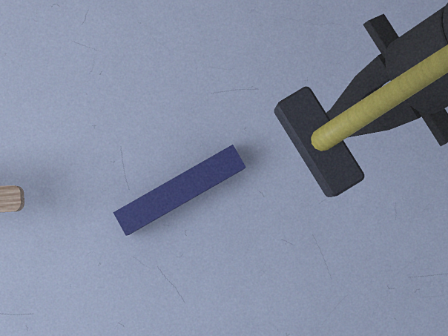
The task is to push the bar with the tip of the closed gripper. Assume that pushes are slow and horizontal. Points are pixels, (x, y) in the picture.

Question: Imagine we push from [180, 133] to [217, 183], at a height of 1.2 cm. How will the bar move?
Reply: It slides, and turns clockwise by about 30° (seen from above).

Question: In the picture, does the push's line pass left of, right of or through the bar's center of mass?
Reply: Right of it

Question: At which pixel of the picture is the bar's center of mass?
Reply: [180, 190]

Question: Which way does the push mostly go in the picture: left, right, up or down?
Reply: down
